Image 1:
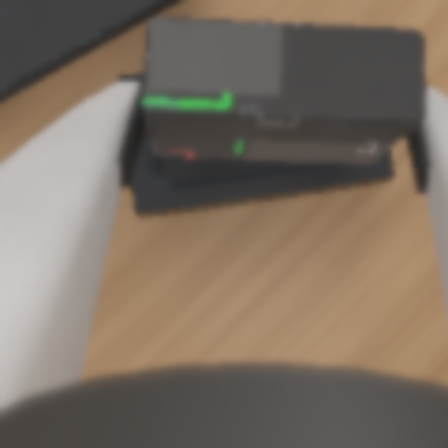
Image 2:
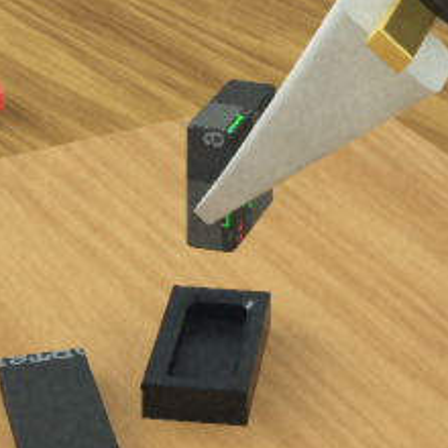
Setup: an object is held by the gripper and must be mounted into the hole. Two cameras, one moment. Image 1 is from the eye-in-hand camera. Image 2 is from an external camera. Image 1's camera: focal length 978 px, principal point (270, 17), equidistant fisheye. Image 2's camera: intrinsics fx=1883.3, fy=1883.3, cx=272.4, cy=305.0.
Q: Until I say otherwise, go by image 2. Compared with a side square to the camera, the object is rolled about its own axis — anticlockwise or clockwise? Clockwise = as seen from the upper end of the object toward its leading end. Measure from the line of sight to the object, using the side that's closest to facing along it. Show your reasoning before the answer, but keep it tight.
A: Across its leading end, its midline runs from (208, 220) to (252, 226)
Square to the camera, that would run from (207, 222) to (253, 223)
So it's rolled about 17° clockwise
Final answer: Clockwise

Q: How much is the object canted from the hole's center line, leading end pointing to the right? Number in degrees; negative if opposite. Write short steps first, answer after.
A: Leading end at (230, 223)
30 mm back along its center line: (232, 125)
If it were straight, that would be at (230, 128)
The difference has a component of 1.5 px to the right
At about 3.57 px/mm, that's 1.5 / 3.57 = 0.4 mm
Its upper end leans asin(0.4 / 30) = 1° that way, so its leading end points to the left
Final answer: -1

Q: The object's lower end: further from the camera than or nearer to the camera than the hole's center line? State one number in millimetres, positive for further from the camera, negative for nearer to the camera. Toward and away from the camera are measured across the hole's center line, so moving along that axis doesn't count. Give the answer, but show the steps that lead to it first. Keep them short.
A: Leading end at (230, 223), hole at (208, 335)
Gap along the axis ≈ 37.5 mm
Pushed straight in, it lands at (230, 334)
Its miss has a component of 1.0 px further from the camera
Scale that way ≈ 1.76 px/mm
Offset = 1.0 / 1.76 = 0.6 mm
Final answer: 0.6

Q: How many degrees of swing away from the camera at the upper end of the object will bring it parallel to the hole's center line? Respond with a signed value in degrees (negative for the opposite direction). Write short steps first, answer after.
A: If it were straight, the object would be seen about 62° from end-on
It's seen about 66° from end-on
Its upper end leans 66 - 62 = 4° further from the camera, so its leading end points nearer to the camera
Final answer: -4

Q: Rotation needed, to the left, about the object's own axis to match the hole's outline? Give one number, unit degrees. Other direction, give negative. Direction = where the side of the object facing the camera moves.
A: -10

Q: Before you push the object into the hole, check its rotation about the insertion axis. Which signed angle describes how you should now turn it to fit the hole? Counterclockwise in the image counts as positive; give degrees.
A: +10°

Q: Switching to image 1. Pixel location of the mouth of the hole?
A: (254, 125)

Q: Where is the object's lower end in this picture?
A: (266, 120)

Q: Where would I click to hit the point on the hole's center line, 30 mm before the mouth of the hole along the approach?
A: (253, 96)

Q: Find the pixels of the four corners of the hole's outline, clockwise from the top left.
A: (147, 98), (349, 69), (363, 153), (158, 182)

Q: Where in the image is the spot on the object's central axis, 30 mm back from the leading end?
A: (283, 80)

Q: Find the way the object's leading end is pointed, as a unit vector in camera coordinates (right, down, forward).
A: [-0.09, 0.30, 0.95]

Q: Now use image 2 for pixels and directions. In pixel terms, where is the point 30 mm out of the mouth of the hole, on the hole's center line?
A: (208, 246)

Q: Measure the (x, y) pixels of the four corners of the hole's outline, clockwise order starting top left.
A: (189, 295), (249, 299), (229, 377), (164, 373)

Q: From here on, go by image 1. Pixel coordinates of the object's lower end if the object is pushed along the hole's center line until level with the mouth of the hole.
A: (266, 153)
